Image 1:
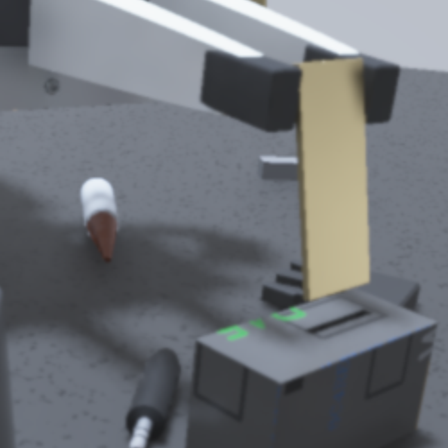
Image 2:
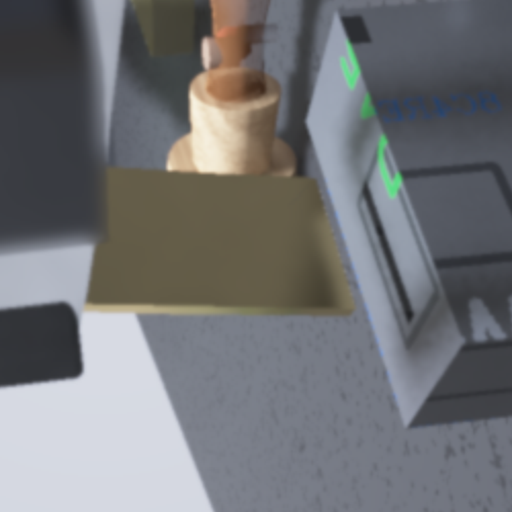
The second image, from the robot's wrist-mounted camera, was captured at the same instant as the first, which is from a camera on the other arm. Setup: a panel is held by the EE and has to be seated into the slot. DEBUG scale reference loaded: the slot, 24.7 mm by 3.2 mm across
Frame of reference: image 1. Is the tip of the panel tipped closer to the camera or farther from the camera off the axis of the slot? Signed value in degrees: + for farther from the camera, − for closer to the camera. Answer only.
-8
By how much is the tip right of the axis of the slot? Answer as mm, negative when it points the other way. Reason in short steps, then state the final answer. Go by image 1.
Tip at (337, 291), slot at (339, 321)
Gap along the axis ≈ 8.3 mm
Pushed straight in, it lands at (332, 320)
Its miss has a component of 6.3 px left
Scale that way ≈ 3.92 px/mm
Offset = 6.3 / 3.92 = 1.6 mm
Answer: -1.6
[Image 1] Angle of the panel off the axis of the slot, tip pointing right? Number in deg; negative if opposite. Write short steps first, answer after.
Tip at (337, 291)
50 mm back along its center line: (329, 89)
If it were straight, that would be at (367, 93)
The difference has a component of 39.1 px left
At about 4.23 px/mm, that's 39.1 / 4.23 = 9.2 mm
Its back end leans asin(9.2 / 50) = 11° that way, so its tip points right
Answer: 11
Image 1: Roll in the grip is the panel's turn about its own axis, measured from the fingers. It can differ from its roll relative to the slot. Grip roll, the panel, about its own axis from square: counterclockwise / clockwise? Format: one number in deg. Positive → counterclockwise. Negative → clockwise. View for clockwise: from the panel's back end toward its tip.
6
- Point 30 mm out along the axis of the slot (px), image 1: (356, 209)
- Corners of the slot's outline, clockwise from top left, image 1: (303, 329), (363, 309), (373, 313), (312, 334)
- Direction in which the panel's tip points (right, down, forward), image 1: [0.07, 0.97, 0.25]
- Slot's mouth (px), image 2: (386, 249)
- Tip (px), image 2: (333, 244)
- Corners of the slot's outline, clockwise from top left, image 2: (366, 179), (414, 315), (408, 325), (361, 191)
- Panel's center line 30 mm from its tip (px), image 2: (142, 237)
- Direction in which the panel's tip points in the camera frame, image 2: [0.97, 0.04, 0.25]
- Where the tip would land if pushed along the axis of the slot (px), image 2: (386, 239)
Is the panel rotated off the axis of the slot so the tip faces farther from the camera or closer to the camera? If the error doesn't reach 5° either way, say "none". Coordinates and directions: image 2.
Farther
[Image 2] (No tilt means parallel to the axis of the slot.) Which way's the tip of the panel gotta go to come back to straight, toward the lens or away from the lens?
Toward
